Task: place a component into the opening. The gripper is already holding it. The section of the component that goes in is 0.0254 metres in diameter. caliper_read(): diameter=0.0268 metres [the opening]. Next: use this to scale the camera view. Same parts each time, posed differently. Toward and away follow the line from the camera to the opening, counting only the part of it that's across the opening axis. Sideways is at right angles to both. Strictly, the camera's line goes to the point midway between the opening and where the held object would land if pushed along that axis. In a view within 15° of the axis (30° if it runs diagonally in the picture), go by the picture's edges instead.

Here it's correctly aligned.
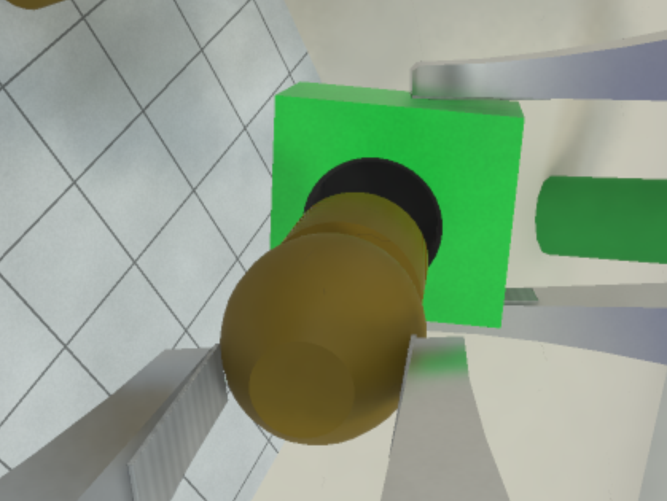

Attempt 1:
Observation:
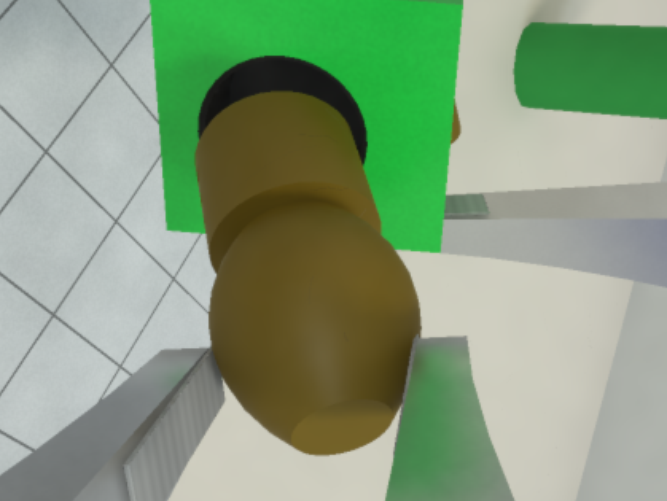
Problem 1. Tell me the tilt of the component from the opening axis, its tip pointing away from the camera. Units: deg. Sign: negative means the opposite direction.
-10
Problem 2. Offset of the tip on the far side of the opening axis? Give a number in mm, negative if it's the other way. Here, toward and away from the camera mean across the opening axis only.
-0.4
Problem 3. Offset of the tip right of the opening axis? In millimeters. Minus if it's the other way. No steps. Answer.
-0.3
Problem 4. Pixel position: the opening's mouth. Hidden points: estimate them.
(282, 138)
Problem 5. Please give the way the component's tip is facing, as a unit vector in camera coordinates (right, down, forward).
[-0.28, -0.72, 0.63]

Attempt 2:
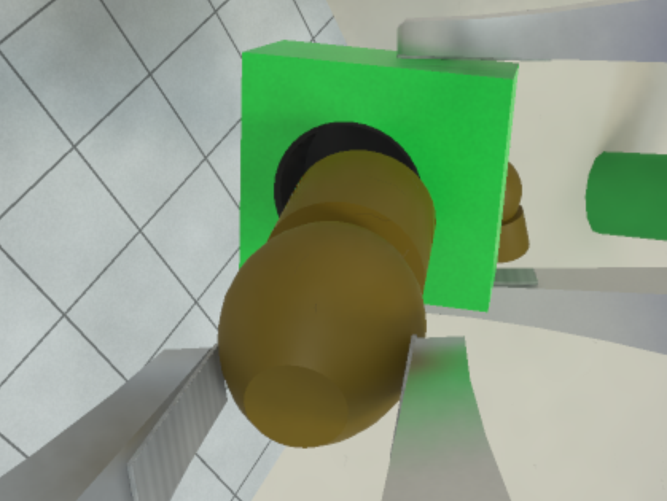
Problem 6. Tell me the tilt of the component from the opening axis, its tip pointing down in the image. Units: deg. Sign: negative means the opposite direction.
-11
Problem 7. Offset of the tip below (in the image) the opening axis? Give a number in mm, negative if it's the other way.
+0.1
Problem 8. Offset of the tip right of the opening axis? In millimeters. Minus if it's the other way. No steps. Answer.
+5.4
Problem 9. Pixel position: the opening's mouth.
(347, 197)
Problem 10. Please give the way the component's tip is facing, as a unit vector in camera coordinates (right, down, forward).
[0.09, -0.46, 0.88]

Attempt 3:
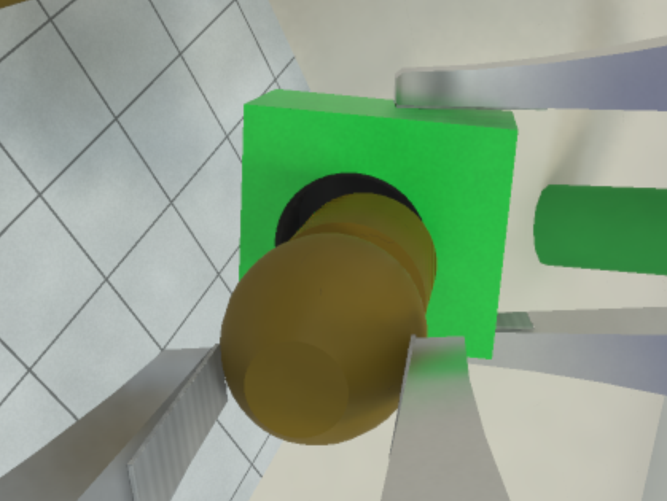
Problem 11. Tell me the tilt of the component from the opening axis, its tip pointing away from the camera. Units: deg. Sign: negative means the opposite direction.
-1
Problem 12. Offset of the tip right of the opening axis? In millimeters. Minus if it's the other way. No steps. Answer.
+3.6
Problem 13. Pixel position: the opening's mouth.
(351, 248)
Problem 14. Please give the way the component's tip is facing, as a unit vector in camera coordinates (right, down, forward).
[0.09, -0.26, 0.96]

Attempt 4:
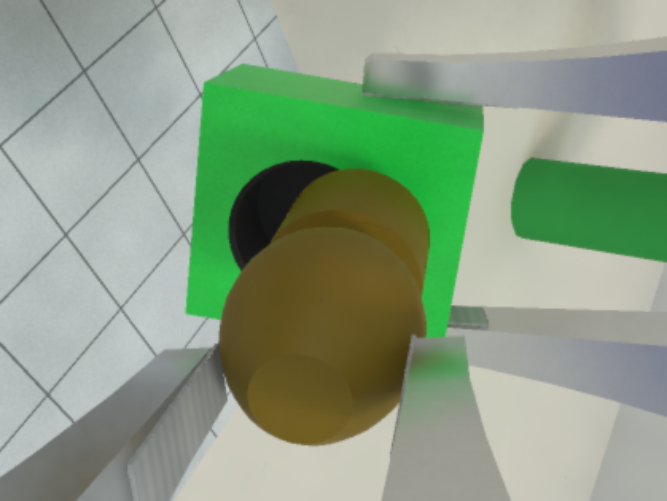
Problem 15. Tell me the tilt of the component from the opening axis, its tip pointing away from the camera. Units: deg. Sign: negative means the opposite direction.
-4
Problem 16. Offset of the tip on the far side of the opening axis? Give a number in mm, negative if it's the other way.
-6.4
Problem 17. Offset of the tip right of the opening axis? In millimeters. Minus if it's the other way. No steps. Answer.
+8.3
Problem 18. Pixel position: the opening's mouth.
(306, 236)
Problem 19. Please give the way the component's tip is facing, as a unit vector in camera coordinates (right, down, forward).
[0.05, -0.37, 0.93]

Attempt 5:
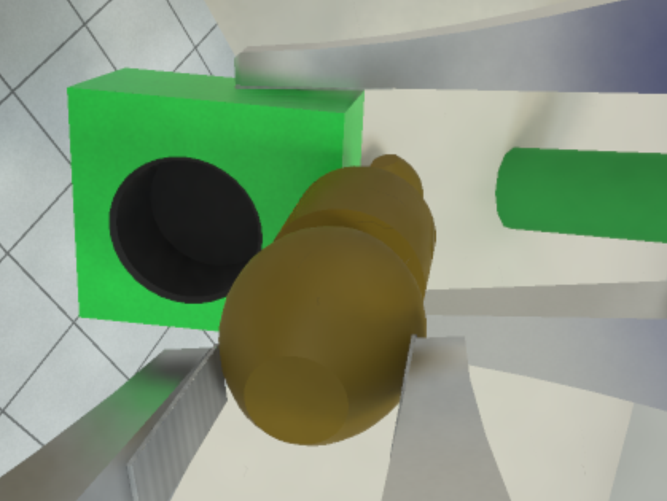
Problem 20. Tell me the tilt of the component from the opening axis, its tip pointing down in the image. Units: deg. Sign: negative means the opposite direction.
-5
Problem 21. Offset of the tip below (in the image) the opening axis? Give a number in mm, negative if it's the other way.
-2.2
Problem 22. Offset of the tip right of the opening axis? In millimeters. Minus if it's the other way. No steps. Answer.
+34.0
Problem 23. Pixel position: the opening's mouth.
(185, 232)
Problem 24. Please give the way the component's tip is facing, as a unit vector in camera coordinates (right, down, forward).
[0.08, -0.39, 0.92]
